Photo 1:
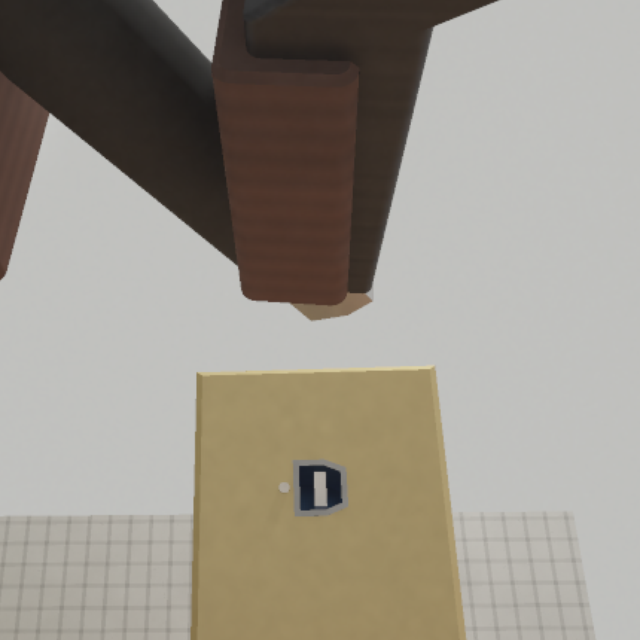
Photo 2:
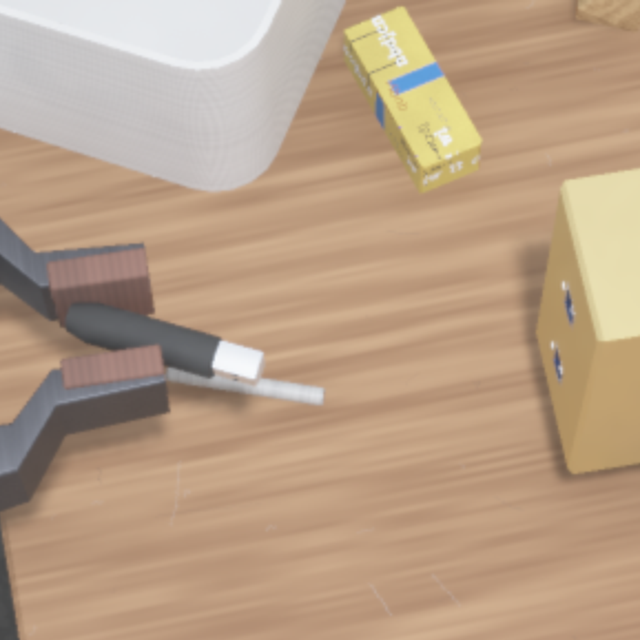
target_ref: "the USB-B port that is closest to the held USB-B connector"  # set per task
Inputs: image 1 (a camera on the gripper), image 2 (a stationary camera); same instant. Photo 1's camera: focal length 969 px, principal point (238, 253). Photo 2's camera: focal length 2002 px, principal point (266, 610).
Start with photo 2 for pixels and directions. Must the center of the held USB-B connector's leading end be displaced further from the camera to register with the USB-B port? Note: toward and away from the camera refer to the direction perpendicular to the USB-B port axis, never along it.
no
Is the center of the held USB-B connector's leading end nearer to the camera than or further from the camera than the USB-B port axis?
further
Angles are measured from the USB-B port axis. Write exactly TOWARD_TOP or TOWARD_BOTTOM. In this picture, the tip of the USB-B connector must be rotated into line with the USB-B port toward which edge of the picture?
TOWARD_TOP
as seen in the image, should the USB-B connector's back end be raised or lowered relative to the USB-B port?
it should be lowered.
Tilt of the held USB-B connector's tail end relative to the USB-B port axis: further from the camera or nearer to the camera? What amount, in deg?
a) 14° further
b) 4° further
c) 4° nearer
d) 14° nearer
a
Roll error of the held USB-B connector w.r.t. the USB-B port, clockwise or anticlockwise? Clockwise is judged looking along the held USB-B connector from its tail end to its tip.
clockwise
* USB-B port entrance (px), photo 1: (320, 487)
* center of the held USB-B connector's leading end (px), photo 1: (344, 283)
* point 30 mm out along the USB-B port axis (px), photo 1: (321, 429)
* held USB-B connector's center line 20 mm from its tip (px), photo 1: (249, 195)
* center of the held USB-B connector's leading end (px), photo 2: (260, 370)
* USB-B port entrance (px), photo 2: (569, 308)
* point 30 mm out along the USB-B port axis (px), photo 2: (457, 326)
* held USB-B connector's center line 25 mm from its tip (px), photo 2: (170, 345)
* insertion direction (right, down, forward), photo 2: [0.99, -0.16, 0.01]
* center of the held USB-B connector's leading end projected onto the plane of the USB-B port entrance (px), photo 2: (570, 320)
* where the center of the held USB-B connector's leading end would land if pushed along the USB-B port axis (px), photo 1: (332, 503)
